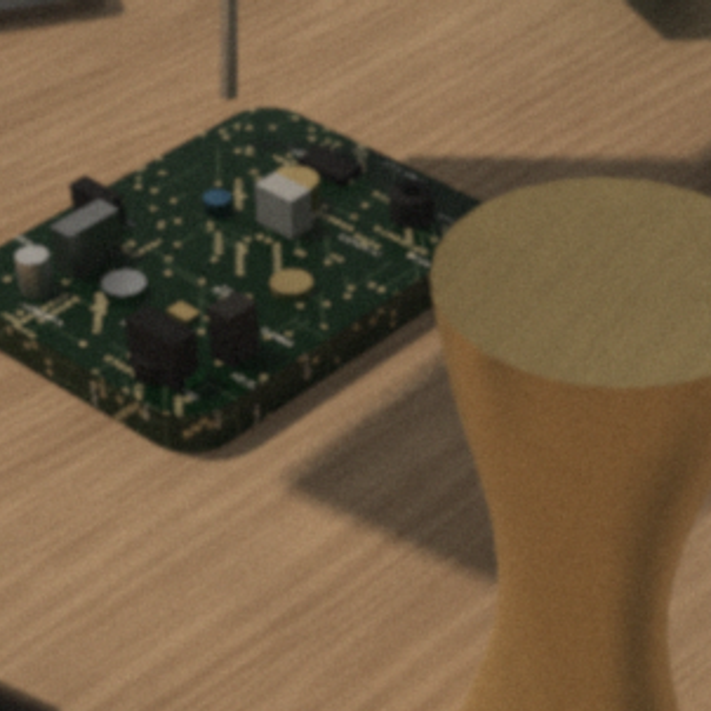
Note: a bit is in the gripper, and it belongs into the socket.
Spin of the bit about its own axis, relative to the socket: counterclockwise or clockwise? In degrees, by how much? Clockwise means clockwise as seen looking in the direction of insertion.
Hard to tell from this view: probably between 9 degrees clockwise and 42 degrees counterclockwise. A closer look or another angle would help.
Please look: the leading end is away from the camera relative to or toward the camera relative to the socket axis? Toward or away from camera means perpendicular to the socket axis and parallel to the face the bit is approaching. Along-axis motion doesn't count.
Away
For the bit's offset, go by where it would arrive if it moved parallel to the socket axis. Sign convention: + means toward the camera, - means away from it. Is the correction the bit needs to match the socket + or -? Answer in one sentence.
The correction is +.
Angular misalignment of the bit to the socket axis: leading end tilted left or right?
Left
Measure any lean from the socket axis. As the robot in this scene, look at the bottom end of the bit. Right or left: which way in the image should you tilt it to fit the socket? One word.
right
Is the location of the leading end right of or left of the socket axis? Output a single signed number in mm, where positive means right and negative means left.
-29
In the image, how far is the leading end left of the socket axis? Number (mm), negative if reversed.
29
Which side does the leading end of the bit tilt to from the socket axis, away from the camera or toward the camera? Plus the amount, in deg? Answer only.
4 degrees toward
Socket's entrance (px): (412, 189)
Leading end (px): (228, 96)
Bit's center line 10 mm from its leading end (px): (229, 37)
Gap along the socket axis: 3 mm
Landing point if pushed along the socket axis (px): (229, 113)
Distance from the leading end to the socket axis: 38 mm
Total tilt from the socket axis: 6 degrees
